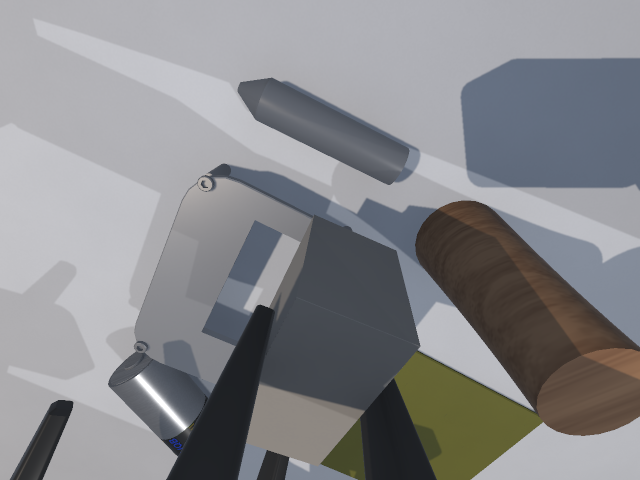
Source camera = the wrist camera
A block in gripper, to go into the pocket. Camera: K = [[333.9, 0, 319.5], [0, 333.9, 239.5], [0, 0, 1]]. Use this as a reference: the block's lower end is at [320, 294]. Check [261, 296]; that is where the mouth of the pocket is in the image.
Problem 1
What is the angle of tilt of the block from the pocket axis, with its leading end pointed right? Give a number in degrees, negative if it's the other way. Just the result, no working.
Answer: +2
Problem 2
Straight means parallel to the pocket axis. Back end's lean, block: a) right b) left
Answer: b
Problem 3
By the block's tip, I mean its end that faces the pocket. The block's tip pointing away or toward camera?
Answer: toward
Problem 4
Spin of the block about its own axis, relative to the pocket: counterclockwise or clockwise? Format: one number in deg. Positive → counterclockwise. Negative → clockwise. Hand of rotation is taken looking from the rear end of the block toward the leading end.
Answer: +4
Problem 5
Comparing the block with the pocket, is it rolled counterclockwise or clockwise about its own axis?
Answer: counterclockwise
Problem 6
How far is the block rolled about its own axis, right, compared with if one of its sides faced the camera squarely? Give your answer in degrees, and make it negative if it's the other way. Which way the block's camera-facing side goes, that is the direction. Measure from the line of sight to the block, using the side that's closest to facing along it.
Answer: +19
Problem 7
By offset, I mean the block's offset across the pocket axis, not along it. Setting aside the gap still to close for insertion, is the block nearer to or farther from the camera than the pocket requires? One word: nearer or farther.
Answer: nearer
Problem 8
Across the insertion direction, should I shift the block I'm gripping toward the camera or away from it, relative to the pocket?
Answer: I should shift it away from the camera.
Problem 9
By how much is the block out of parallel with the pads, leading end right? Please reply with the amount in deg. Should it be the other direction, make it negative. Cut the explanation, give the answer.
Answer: 0
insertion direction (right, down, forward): [0.02, -0.39, 0.92]
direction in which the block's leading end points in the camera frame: [0.07, -0.48, 0.88]
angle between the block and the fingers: 9°
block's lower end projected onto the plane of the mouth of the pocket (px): [321, 280]
